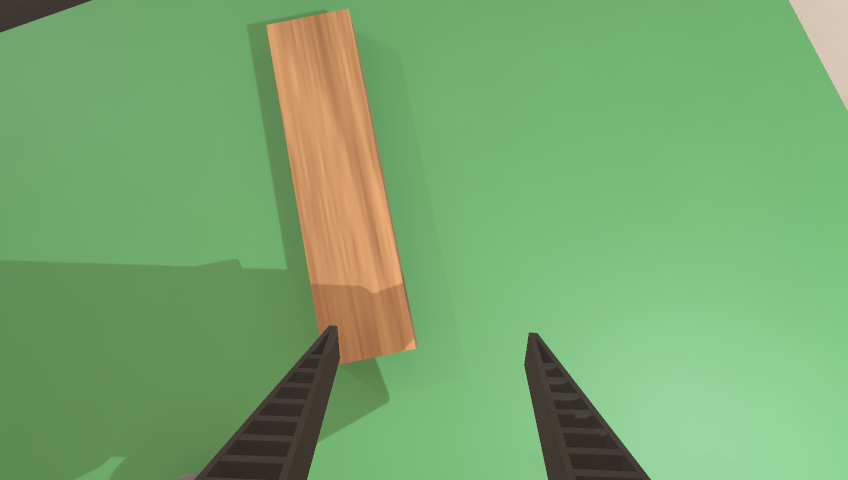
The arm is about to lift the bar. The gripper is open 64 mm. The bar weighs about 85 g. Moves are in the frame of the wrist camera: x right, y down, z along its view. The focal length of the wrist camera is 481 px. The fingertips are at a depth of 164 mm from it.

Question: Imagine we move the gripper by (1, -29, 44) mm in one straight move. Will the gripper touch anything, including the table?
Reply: No.

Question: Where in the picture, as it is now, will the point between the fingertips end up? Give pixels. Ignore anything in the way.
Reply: (433, 255)

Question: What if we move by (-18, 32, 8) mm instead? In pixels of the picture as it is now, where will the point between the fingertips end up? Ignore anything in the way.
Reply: (381, 429)

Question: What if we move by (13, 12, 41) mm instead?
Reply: (461, 353)
